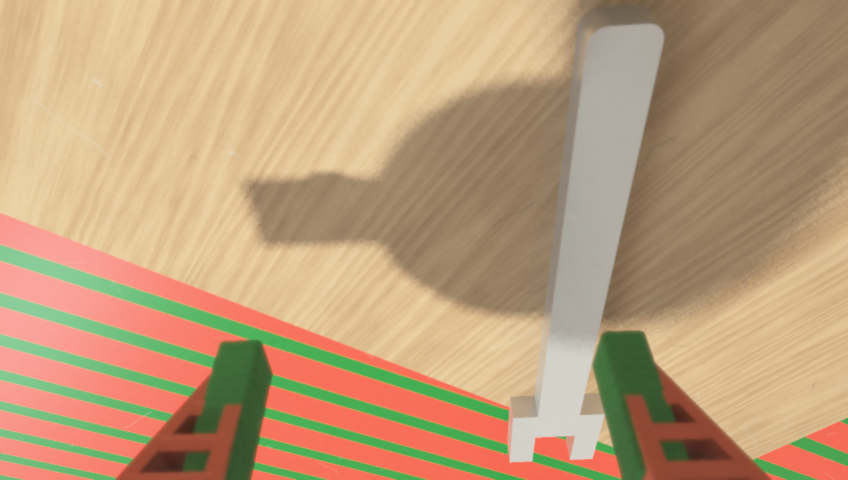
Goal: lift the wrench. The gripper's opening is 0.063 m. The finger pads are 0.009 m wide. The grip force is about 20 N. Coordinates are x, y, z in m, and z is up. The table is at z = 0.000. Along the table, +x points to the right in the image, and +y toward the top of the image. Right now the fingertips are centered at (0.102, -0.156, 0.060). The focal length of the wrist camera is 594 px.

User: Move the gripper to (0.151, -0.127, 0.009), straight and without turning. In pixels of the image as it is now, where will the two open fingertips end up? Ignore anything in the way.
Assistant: (505, 88) and (789, 80)

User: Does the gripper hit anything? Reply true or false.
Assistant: false

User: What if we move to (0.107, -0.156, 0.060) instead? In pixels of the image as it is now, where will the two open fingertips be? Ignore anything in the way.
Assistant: (296, 356) and (623, 348)

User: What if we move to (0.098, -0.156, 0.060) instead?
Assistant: (246, 356) and (573, 348)

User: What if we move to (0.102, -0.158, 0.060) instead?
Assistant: (270, 362) and (593, 354)

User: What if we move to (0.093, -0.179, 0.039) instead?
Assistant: (265, 343) and (522, 337)
